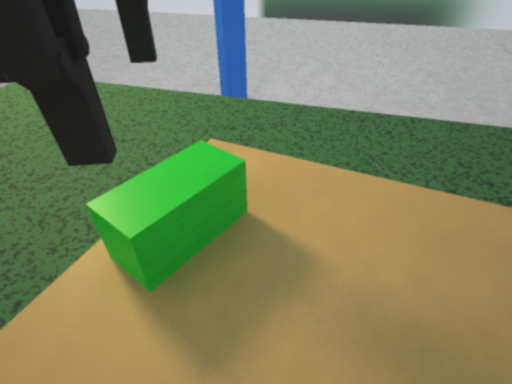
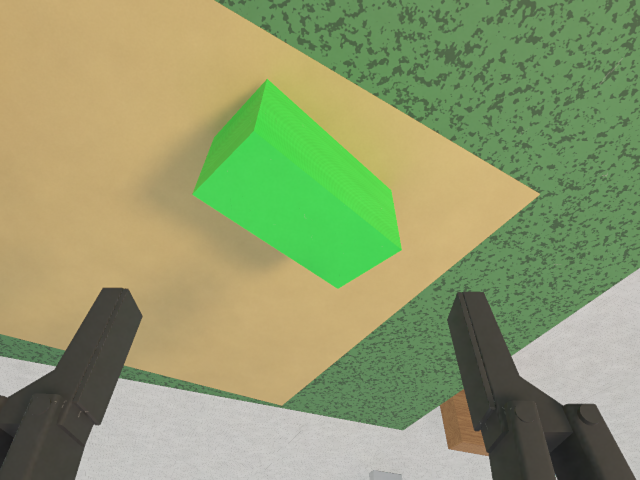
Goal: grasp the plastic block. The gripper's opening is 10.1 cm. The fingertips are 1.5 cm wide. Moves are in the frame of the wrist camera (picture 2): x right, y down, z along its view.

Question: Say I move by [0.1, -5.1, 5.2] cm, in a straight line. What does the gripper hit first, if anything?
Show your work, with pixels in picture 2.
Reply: Path of the gripper's tip: [293, 304] to [303, 171]
Height above the table: 9.7 cm to 2.4 cm
Nothing is in the way.
Answer: Nothing

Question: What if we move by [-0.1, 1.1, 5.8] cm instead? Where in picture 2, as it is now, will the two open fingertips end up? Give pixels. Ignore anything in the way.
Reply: [190, 306] and [409, 308]

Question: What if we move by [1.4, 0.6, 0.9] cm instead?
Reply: [189, 316] and [484, 320]

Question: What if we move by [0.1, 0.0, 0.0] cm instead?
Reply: [140, 302] and [455, 305]
